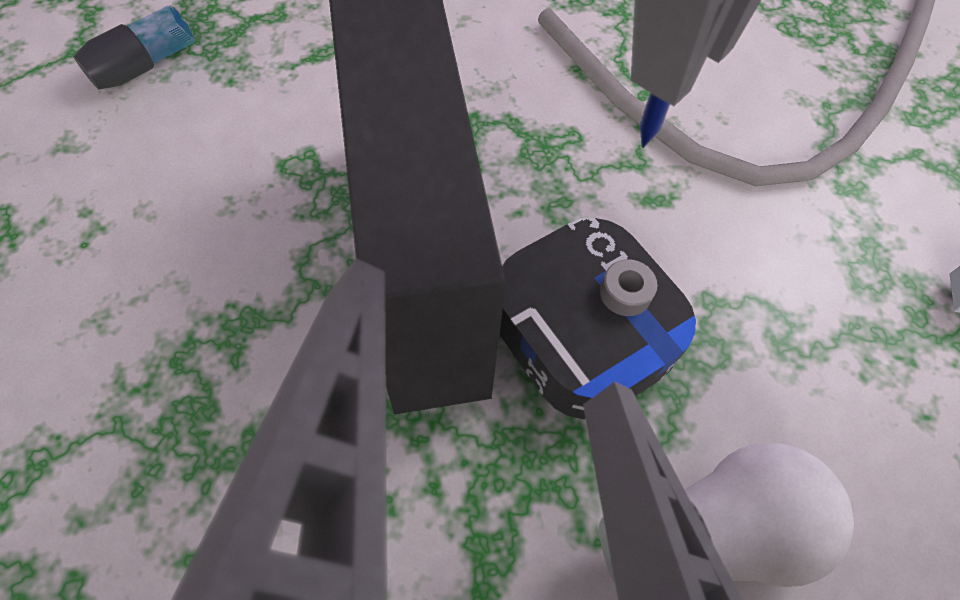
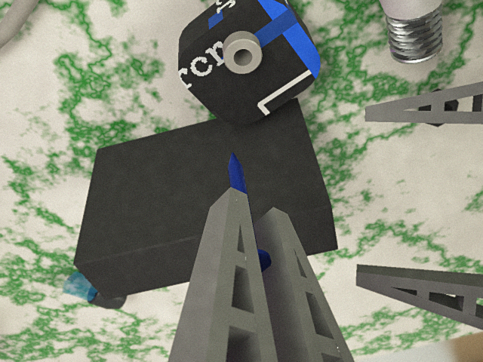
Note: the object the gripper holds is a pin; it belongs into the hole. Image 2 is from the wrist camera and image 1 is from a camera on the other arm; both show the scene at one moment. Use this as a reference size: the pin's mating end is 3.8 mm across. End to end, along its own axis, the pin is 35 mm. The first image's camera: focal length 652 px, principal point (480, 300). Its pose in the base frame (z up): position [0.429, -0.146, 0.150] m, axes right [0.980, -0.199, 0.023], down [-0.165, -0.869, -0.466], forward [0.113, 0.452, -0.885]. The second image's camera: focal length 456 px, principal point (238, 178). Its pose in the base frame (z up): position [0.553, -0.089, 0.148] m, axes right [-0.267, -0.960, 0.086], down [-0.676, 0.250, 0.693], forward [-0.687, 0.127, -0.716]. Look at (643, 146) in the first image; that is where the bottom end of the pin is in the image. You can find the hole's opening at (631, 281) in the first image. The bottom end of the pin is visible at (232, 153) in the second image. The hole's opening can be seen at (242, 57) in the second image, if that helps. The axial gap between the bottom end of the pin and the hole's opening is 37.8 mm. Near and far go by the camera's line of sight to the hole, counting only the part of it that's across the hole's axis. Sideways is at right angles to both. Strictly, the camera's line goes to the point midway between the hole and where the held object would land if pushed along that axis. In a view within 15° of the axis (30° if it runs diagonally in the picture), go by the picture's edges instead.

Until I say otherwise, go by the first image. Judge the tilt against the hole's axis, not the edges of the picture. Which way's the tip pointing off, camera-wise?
Away from the camera.
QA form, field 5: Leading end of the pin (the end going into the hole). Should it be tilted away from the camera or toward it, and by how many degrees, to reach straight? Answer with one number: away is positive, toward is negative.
-2°
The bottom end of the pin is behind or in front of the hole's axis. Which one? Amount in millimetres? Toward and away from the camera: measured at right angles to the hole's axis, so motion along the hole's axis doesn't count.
behind, 3.7 mm
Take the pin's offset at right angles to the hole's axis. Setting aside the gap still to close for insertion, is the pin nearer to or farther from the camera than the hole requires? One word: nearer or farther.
farther
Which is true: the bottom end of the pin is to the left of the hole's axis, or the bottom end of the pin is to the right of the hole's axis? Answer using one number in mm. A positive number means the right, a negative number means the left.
-8.0
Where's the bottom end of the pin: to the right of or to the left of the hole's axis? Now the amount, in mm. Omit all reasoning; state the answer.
left, 8.0 mm
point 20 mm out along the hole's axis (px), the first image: (653, 232)
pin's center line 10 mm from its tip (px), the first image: (656, 108)
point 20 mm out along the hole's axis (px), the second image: (249, 93)
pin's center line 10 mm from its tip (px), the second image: (237, 180)
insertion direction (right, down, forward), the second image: [-0.09, -0.69, 0.72]
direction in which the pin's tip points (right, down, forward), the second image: [-0.12, -0.70, 0.70]
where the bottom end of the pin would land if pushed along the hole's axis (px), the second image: (223, 76)
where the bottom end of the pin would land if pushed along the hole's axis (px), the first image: (603, 256)
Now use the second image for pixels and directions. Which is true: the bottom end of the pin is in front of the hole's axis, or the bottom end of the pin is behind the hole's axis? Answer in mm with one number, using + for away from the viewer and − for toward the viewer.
+5.4
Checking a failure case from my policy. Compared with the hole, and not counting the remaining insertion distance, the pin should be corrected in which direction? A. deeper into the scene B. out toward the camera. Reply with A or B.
B
